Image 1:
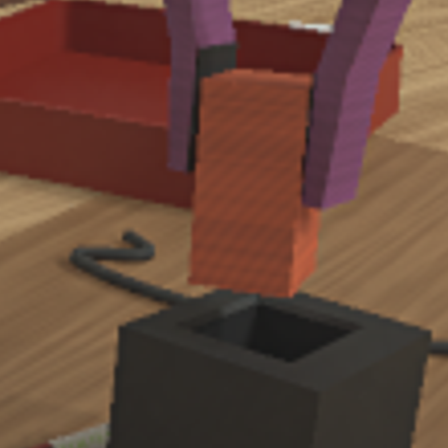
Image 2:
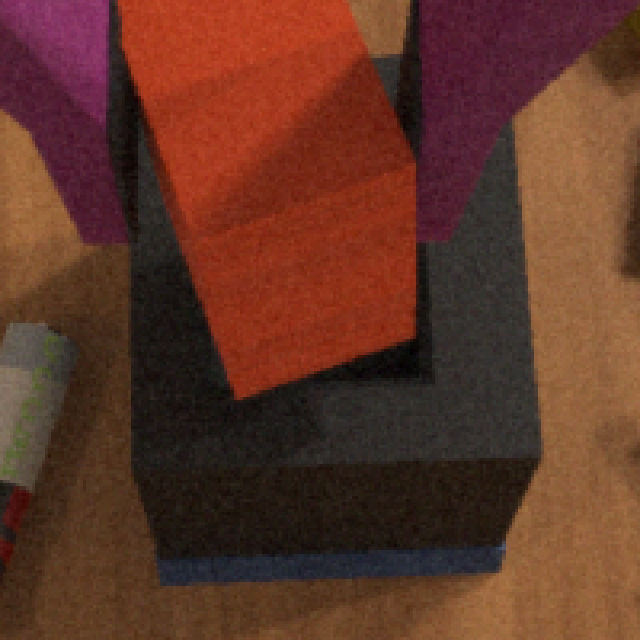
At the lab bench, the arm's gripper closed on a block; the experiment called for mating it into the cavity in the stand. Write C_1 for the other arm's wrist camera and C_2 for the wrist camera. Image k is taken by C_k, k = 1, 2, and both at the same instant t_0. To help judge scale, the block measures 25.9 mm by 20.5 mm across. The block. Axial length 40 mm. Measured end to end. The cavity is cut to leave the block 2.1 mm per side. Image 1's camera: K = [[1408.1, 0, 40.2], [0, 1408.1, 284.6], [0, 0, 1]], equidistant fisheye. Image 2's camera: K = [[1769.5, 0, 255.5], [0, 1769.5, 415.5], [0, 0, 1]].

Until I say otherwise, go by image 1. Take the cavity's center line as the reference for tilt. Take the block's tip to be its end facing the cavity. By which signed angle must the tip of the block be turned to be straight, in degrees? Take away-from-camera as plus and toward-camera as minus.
+2.7°
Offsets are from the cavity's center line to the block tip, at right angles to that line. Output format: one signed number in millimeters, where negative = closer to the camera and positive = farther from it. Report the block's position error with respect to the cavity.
-3.7
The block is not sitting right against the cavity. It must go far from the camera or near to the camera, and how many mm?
Far from the camera, by 3.7 mm.
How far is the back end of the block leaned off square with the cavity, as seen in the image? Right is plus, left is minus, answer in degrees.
-2.4°
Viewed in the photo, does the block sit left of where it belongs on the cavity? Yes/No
Yes
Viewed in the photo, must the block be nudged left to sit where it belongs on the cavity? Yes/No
No
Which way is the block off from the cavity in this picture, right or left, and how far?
Left, 5.2 mm
